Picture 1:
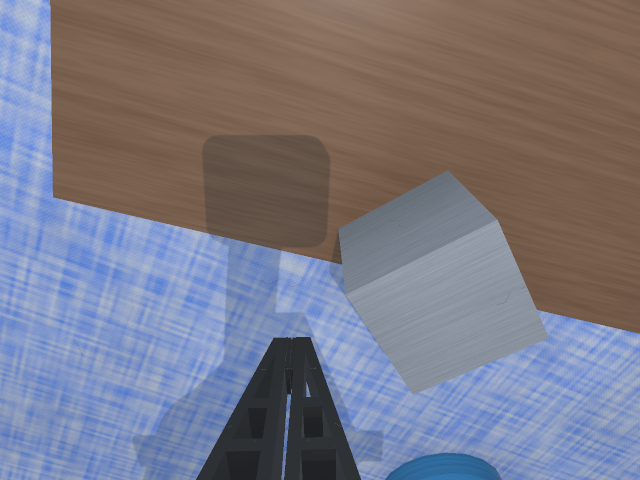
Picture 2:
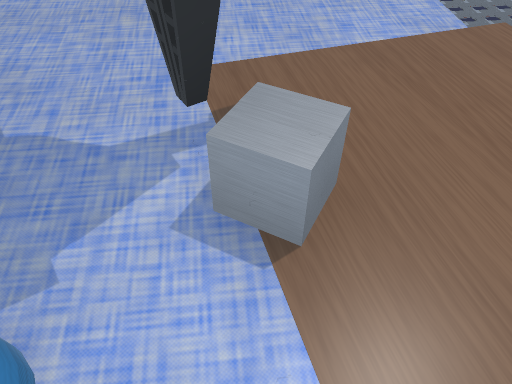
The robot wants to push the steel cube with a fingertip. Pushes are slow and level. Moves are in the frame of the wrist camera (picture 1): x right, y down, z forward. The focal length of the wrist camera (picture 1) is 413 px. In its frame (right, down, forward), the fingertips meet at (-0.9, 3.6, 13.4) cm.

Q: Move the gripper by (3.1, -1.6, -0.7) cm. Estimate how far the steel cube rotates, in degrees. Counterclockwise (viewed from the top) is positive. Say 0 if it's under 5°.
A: -14

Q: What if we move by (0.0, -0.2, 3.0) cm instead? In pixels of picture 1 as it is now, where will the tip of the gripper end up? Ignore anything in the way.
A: (297, 325)

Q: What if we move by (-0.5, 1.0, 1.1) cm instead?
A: (281, 368)

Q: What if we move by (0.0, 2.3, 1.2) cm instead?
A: (295, 404)
